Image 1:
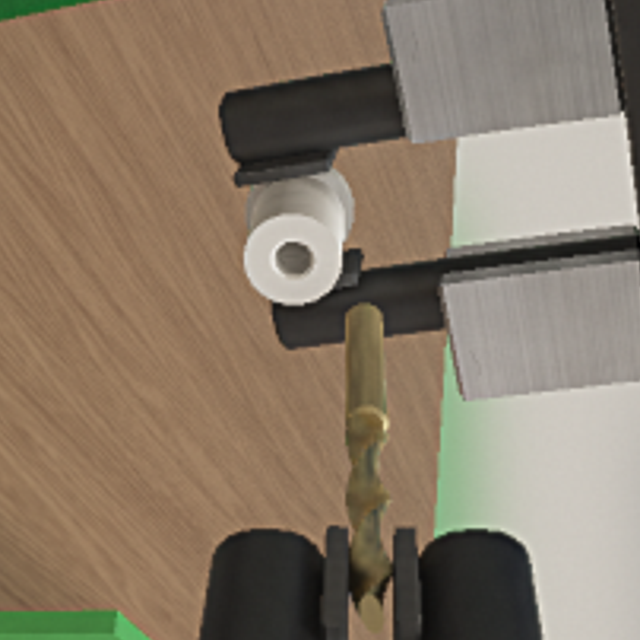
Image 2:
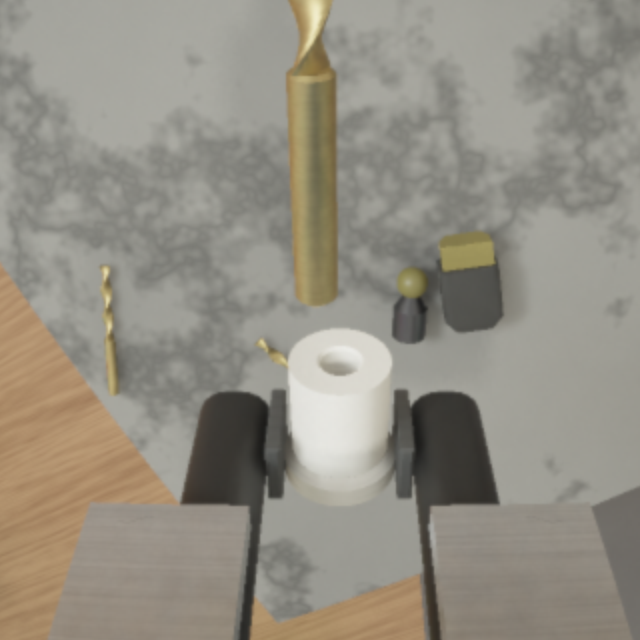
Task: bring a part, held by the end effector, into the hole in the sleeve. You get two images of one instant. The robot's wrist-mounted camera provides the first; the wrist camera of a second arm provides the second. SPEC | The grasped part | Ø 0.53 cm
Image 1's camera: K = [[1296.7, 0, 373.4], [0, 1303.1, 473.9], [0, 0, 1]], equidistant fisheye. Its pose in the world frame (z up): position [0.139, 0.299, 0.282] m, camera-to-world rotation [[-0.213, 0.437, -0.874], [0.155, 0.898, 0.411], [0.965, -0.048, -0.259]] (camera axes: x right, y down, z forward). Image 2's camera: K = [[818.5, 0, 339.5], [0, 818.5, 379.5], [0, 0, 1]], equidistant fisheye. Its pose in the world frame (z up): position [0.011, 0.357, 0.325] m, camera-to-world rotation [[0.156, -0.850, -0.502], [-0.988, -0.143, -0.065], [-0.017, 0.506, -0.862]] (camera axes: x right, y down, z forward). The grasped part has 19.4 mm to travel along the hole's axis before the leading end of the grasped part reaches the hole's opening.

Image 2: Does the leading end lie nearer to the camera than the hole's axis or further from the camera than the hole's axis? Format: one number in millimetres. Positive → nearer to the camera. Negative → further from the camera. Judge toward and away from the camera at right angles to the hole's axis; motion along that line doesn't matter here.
+10.8
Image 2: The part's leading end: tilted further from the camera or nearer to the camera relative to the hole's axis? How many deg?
1° further
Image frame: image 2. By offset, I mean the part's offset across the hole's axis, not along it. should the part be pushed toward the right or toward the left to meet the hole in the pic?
toward the right
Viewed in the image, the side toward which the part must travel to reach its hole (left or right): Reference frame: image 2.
Right
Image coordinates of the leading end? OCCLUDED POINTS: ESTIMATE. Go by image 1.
(363, 318)
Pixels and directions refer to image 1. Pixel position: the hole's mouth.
(292, 260)
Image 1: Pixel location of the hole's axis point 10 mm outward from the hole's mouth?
(289, 287)
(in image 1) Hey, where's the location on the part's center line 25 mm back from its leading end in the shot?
(366, 407)
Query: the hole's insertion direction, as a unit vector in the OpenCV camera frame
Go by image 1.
[0.00, -0.55, 0.84]
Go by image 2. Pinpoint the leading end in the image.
(316, 296)
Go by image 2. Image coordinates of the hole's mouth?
(340, 360)
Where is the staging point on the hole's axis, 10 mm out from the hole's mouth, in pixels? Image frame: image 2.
(340, 306)
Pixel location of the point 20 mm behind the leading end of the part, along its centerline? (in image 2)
(312, 150)
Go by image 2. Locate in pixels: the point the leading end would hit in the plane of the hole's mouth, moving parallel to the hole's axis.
(319, 411)
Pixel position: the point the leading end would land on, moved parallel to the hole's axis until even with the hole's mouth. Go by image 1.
(364, 263)
